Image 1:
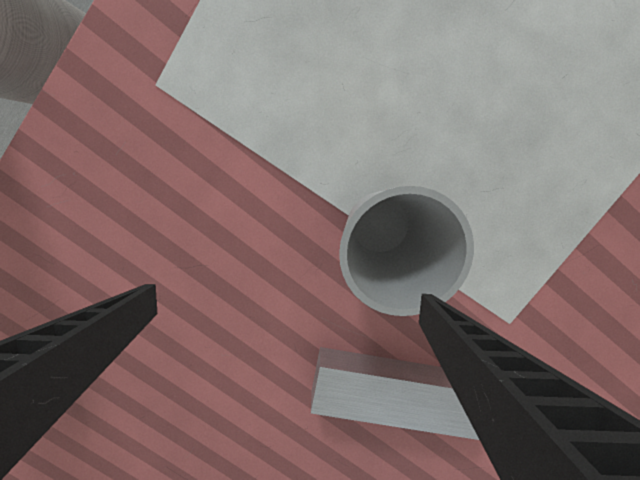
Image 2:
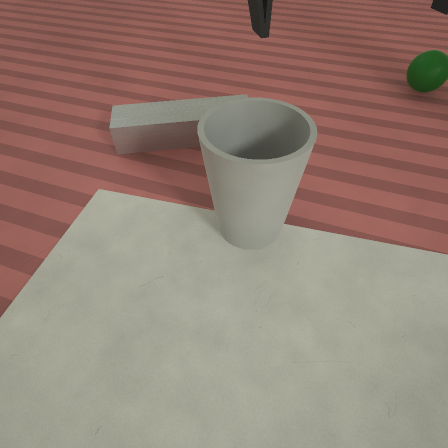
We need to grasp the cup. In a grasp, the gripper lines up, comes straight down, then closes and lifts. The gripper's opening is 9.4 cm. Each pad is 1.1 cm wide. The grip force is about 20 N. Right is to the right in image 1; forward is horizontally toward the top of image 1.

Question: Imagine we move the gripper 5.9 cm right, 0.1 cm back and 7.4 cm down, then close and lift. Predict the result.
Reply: It's held firmly, and lifts cleanly.

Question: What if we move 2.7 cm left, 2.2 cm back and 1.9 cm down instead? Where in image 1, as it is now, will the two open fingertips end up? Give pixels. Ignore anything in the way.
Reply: (119, 329) and (340, 336)

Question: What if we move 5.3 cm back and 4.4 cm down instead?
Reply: (206, 364) and (390, 370)

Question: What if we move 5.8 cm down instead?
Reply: (208, 255) and (389, 262)

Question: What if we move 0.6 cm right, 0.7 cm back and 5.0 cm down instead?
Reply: (216, 273) and (404, 280)

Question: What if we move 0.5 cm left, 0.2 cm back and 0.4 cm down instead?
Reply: (148, 299) and (403, 308)

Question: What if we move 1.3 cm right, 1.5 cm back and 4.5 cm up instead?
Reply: (129, 432) and (519, 445)

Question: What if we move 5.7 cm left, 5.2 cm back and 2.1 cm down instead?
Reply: (64, 389) and (273, 396)
